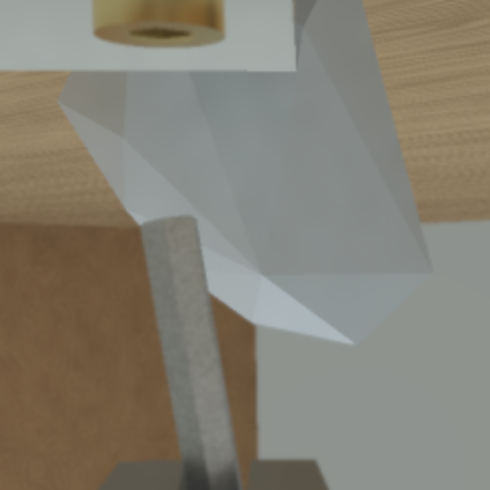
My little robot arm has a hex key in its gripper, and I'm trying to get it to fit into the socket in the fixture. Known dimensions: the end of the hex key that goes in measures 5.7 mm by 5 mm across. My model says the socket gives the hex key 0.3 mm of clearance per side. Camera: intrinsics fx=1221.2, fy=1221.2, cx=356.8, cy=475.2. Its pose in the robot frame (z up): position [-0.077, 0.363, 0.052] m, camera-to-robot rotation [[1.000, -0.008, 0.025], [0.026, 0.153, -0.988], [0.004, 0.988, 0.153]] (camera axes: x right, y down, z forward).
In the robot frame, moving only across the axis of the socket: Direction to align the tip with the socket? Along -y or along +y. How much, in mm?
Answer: +y, 2 mm

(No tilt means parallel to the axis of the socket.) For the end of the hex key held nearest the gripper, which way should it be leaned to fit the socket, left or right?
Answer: left

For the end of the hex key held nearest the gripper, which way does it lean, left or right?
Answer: right

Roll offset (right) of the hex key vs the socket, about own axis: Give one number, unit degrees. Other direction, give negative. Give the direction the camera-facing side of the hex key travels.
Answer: -3

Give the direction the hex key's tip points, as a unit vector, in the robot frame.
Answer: [-0.15, -0.01, -0.99]

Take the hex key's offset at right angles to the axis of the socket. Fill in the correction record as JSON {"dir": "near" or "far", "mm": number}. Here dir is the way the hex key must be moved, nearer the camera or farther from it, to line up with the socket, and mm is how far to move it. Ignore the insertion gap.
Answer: {"dir": "near", "mm": 2}

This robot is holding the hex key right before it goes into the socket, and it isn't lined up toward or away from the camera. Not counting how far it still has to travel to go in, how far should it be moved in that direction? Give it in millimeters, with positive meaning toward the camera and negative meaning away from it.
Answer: +2 mm

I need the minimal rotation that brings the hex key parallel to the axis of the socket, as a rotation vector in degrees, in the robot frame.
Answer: [0, -9, 0]
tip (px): (168, 219)
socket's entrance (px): (159, 35)
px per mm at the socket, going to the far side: 2.2
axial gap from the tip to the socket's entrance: 16 mm
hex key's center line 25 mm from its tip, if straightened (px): (175, 478)
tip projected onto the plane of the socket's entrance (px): (163, 39)
